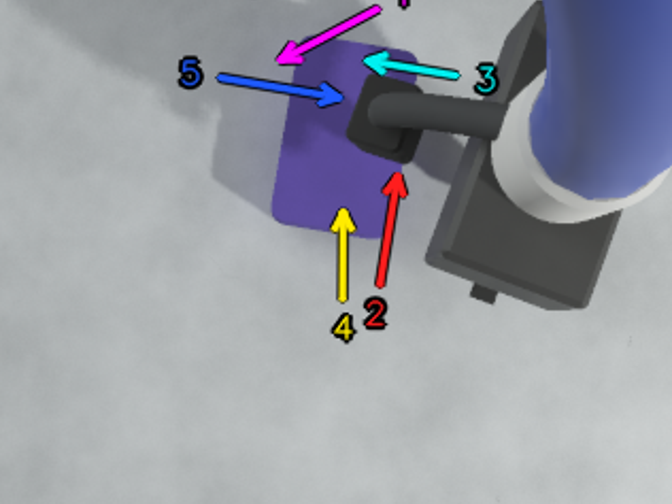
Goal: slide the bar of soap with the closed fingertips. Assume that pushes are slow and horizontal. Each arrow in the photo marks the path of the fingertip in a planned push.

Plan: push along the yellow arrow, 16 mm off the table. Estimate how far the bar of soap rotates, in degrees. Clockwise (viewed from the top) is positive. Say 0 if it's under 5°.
0
